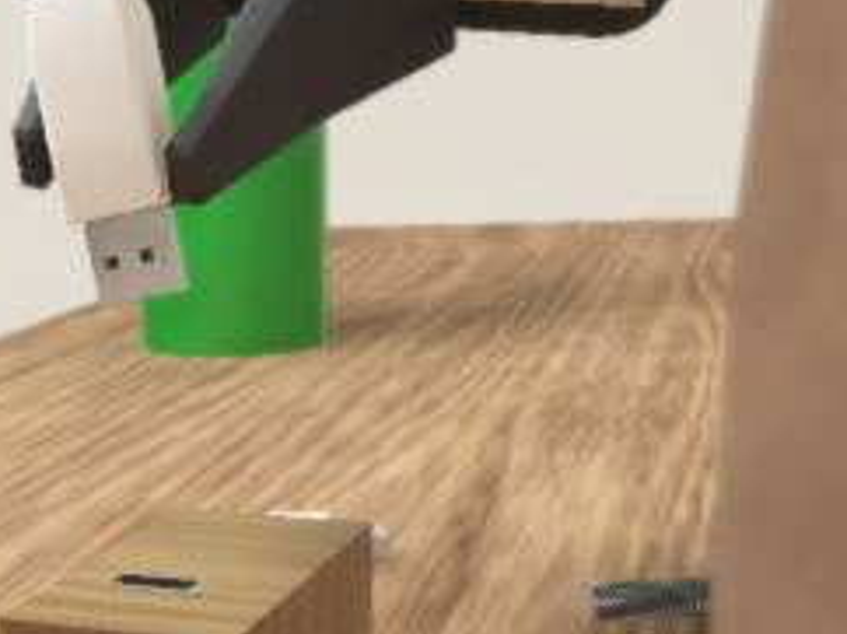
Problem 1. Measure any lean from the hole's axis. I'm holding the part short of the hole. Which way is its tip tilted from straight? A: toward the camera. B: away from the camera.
A
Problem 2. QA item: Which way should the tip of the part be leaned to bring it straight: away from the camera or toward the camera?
The tip should be leaned 5.0° away from the camera.
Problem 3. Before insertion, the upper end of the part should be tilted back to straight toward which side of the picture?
Right
